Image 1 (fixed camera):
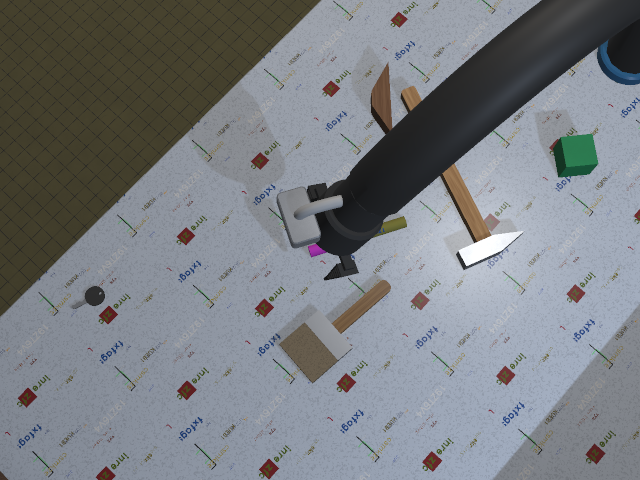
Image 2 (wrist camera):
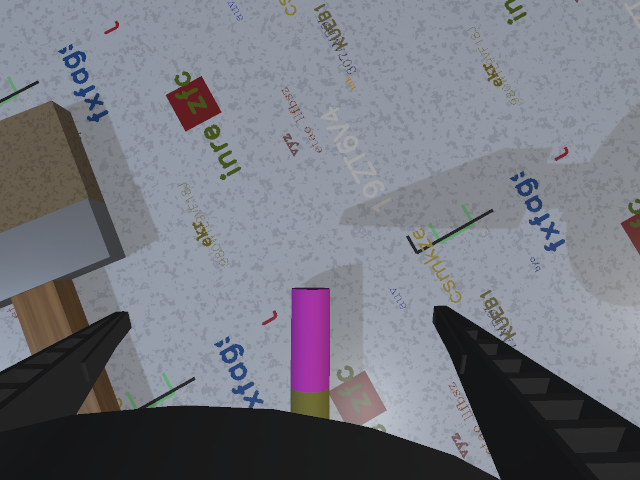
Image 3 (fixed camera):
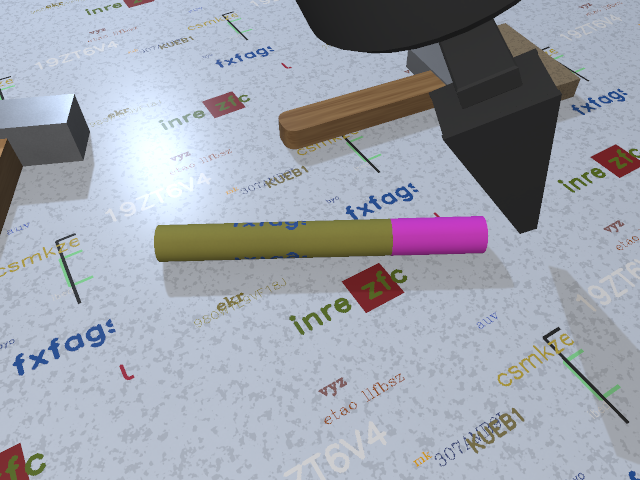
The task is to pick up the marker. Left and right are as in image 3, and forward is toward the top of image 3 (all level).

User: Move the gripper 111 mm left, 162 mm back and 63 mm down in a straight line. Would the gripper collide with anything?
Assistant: Yes
